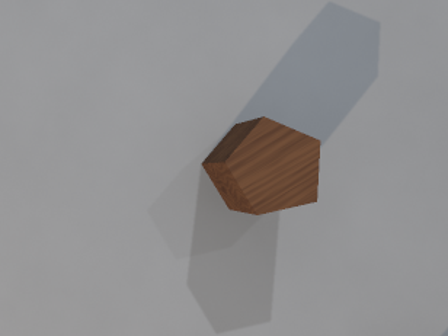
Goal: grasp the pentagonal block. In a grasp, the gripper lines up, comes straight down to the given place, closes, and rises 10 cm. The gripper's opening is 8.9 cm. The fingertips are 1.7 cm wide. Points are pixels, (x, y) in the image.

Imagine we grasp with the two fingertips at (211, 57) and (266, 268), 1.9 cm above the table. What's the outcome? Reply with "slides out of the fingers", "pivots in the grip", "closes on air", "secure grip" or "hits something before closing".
secure grip
